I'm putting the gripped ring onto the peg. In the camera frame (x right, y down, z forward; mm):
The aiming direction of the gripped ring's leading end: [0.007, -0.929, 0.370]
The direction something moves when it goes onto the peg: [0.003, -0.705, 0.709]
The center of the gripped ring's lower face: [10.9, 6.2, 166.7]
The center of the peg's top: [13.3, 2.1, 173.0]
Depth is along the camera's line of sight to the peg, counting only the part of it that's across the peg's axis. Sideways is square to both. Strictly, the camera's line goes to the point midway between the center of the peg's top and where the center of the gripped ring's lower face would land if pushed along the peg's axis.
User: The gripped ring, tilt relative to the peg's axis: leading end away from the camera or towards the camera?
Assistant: towards
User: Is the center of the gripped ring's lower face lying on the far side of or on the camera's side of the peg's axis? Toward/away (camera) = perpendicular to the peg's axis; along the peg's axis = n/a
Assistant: camera's side
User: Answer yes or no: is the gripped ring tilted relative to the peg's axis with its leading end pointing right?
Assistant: yes
